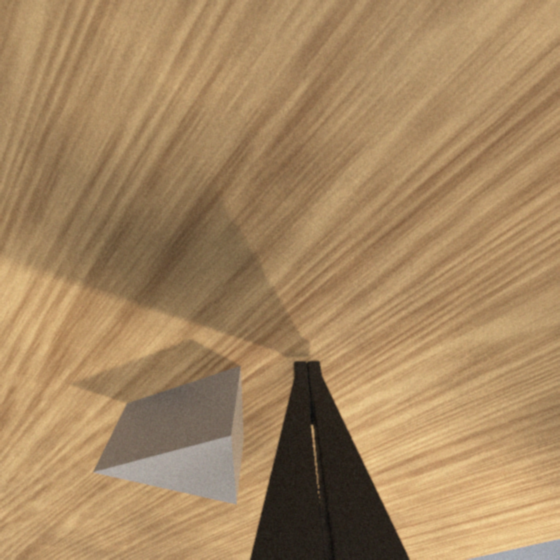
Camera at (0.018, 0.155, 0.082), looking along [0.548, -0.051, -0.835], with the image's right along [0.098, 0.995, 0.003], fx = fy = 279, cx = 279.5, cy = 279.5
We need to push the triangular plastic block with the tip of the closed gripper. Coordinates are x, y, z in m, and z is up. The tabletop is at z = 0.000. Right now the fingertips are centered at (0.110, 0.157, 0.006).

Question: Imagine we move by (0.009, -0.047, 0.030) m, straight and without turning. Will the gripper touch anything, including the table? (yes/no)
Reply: yes

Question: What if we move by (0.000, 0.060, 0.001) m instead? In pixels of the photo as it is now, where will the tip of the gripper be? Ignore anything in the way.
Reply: (460, 359)

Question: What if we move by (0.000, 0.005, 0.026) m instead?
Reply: (327, 429)
